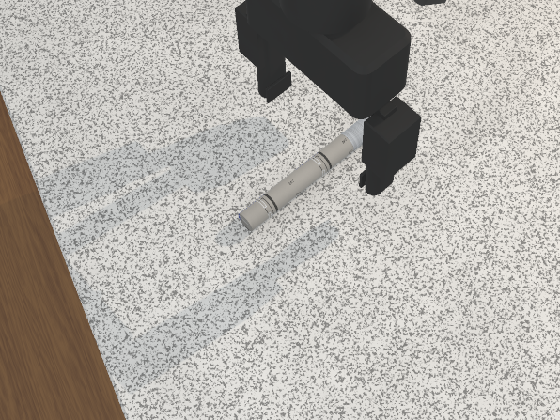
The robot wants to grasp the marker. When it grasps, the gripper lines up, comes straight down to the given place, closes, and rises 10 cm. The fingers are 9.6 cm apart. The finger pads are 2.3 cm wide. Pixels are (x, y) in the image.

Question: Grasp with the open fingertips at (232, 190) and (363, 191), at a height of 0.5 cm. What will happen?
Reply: It's held firmly, and lifts cleanly.
